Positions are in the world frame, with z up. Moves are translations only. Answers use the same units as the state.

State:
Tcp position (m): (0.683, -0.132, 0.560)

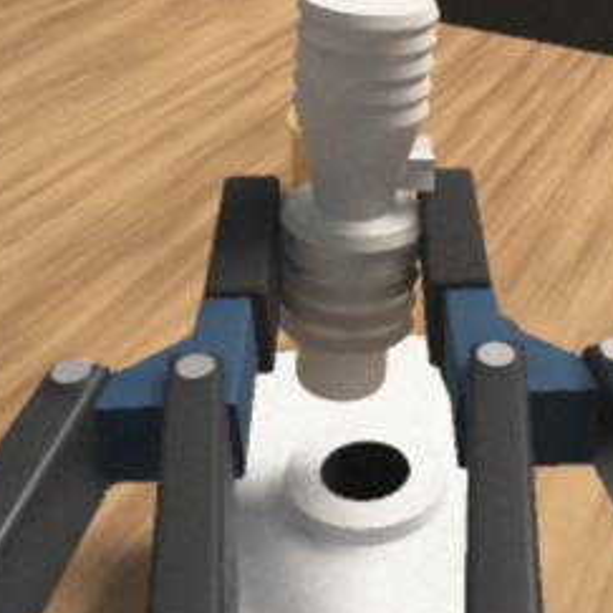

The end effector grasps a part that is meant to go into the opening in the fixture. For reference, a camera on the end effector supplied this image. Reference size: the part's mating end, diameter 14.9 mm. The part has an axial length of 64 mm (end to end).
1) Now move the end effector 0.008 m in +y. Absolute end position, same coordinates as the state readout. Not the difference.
(0.683, -0.124, 0.560)
